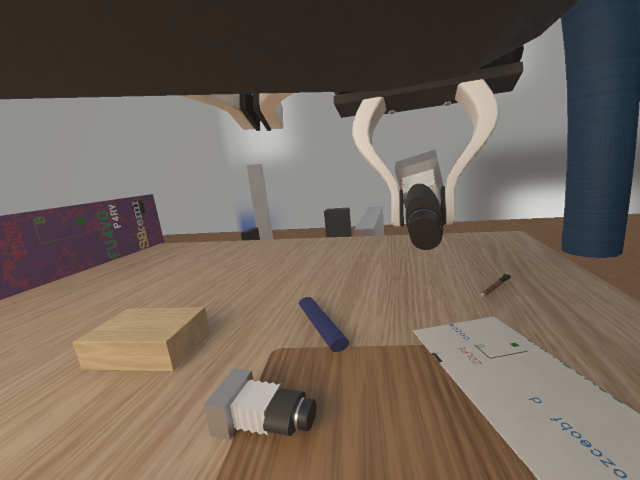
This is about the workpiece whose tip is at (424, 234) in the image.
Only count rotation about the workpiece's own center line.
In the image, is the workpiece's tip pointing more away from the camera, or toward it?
Toward
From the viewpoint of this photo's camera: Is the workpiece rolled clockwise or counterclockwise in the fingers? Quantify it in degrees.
Counterclockwise, 13 deg
